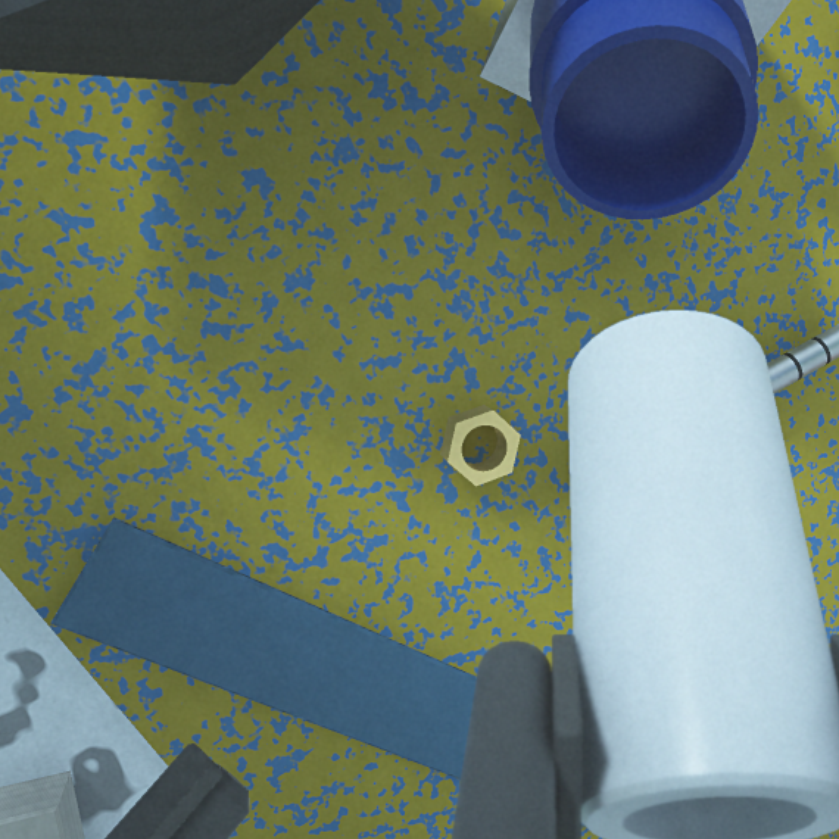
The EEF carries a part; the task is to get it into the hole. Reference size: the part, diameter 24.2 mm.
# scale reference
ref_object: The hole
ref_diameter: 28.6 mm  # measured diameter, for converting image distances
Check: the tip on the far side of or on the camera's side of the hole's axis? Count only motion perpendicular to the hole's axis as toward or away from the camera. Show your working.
Tip at (666, 381), hole at (648, 132)
Gap along the axis ≈ 44.4 mm
Pushed straight in, it lands at (640, 167)
Its miss has a component of 33.1 px away from the camera
Scale that way ≈ 5.68 px/mm
Offset = 33.1 / 5.68 = 5.8 mm
Answer: Far side
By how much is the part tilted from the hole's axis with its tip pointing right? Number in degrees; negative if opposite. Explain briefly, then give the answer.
Tip at (666, 381)
50 mm back along its center line: (717, 819)
If it were straight, that would be at (718, 818)
The difference has a component of 0.8 px left
At about 11.77 px/mm, that's 0.8 / 11.77 = 0.1 mm
Its back end leans asin(0.1 / 50) = 0° that way
Answer: 0
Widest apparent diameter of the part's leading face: 198 px
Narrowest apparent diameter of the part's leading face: 129 px
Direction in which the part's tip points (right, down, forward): [0.00, -0.79, 0.62]
